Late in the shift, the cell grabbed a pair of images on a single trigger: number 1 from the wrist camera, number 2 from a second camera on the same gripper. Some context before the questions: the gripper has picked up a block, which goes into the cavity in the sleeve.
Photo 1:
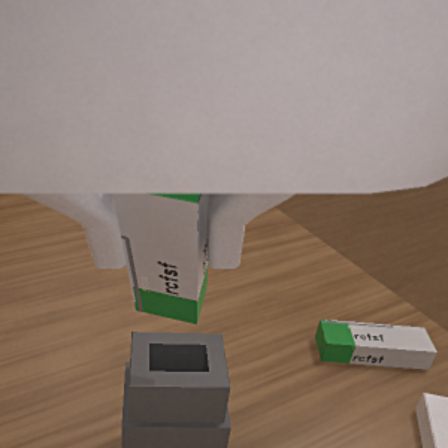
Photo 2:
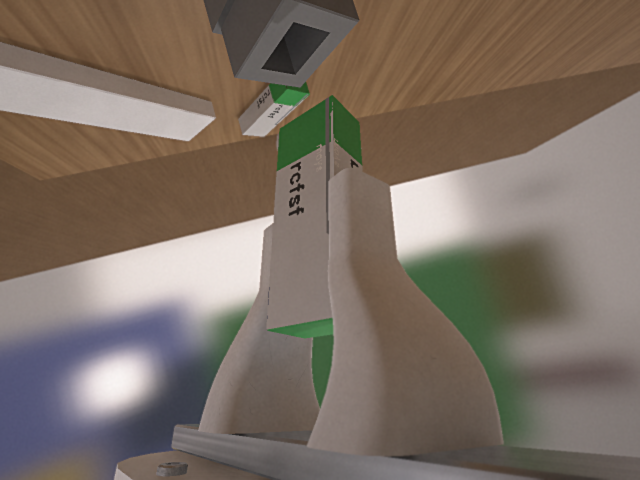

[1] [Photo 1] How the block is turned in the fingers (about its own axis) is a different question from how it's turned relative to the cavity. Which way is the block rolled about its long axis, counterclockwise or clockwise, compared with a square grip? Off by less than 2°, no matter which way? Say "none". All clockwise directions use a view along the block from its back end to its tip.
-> clockwise

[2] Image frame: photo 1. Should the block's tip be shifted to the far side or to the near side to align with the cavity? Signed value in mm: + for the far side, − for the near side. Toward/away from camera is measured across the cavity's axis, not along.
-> 3.2

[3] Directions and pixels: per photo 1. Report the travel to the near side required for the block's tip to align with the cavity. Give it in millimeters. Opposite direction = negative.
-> -3.2

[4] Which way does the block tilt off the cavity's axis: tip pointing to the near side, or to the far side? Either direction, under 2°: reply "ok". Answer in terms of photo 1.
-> far side

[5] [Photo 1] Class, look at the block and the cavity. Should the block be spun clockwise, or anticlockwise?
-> anticlockwise

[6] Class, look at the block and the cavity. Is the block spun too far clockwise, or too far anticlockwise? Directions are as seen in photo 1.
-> clockwise
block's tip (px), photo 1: (171, 300)
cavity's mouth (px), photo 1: (178, 357)
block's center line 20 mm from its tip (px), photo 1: (168, 262)
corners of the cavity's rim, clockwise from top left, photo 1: (149, 343), (206, 344), (209, 372), (149, 371)
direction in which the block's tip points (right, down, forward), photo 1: [0.00, 0.50, 0.87]
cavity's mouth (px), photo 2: (294, 51)
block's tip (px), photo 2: (319, 124)
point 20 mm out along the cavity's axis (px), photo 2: (313, 114)
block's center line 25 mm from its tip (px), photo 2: (318, 205)
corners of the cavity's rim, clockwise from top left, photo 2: (293, 21), (330, 32), (295, 74), (261, 68)
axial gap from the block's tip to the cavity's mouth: 25.4 mm
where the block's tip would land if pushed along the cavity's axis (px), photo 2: (293, 40)
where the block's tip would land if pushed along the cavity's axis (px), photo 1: (167, 363)

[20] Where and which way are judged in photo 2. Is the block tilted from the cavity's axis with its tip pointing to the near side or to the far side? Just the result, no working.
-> far side

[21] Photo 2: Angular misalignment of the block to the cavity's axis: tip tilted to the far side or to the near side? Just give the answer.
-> far side
